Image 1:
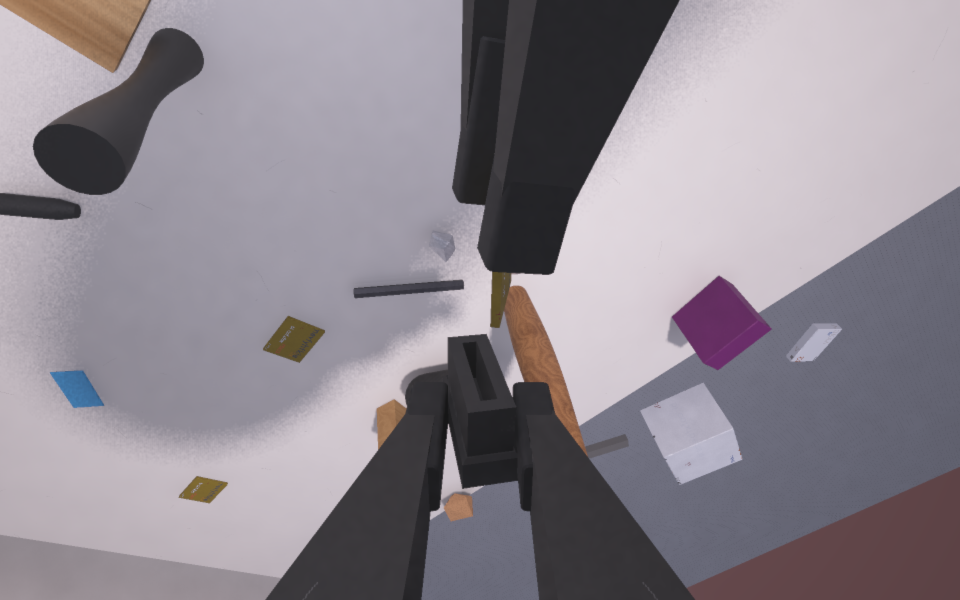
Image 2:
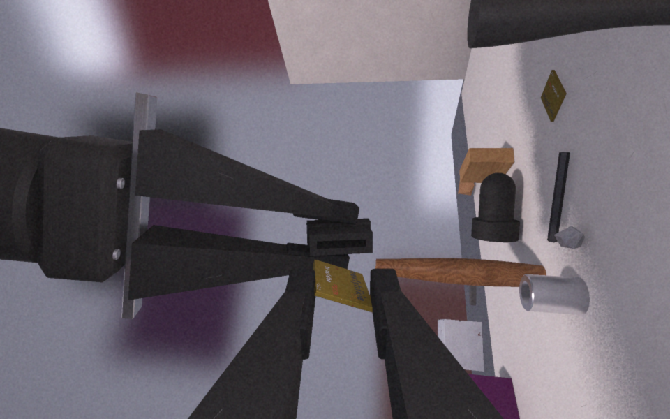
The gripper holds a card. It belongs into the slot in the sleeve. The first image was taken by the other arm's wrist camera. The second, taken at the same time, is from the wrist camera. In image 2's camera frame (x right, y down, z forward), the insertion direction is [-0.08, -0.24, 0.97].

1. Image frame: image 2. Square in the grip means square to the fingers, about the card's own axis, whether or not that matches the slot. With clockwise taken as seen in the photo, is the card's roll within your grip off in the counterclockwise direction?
No

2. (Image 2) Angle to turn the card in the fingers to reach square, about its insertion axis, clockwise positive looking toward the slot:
-21°

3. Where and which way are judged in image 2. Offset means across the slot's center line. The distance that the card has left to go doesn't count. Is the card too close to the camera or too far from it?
Too far

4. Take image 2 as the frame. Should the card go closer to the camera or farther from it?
Closer

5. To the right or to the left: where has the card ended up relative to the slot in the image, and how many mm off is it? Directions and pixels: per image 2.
To the left, 5 mm

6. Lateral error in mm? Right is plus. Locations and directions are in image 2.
-5 mm

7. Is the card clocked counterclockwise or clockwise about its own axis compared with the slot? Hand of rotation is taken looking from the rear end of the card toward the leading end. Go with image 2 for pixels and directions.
Clockwise

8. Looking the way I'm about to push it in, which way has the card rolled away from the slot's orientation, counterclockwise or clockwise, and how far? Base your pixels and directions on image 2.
Clockwise, 21°.
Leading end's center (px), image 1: x=501, y=302
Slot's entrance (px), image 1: x=478, y=368
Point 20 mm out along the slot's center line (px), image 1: x=479, y=301
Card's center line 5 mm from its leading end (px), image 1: x=502, y=284
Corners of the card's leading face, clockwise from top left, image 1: x=503, y=281, x=511, y=281, x=499, y=328, x=490, y=327
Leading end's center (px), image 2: x=337, y=268
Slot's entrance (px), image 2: x=341, y=244
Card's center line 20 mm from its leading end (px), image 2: x=341, y=287
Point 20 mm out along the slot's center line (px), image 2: x=345, y=258
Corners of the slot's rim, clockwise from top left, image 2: x=316, y=241, x=365, y=239, x=365, y=246, x=316, y=248
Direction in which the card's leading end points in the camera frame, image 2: [-0.08, -0.24, 0.97]
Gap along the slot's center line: 21 mm
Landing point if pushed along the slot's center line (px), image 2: x=334, y=252
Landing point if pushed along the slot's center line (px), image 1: x=498, y=375
